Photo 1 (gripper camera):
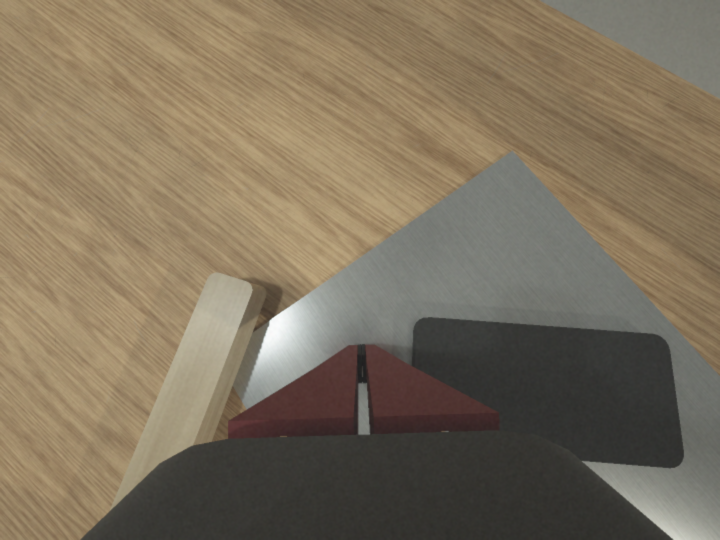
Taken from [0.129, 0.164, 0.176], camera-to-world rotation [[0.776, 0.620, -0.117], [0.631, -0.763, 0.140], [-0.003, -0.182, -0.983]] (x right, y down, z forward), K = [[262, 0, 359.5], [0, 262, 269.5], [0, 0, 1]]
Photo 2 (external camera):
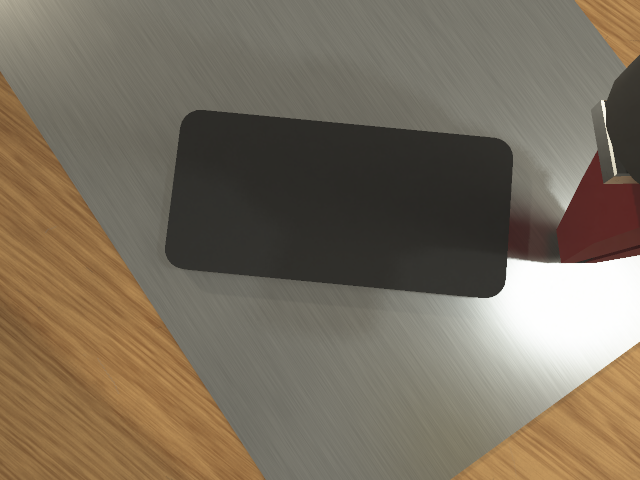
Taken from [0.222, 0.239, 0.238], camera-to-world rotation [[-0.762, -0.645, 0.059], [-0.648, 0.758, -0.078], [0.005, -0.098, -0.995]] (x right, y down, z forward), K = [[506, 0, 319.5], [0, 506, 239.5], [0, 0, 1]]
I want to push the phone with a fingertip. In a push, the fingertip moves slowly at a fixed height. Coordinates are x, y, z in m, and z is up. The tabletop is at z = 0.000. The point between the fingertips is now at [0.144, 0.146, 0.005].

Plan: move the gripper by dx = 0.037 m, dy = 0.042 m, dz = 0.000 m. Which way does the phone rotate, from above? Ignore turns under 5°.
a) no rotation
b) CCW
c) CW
c

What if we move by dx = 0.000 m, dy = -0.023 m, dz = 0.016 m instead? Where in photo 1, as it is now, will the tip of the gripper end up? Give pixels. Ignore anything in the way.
[336, 393]

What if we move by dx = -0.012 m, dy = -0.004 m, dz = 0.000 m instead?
[342, 349]
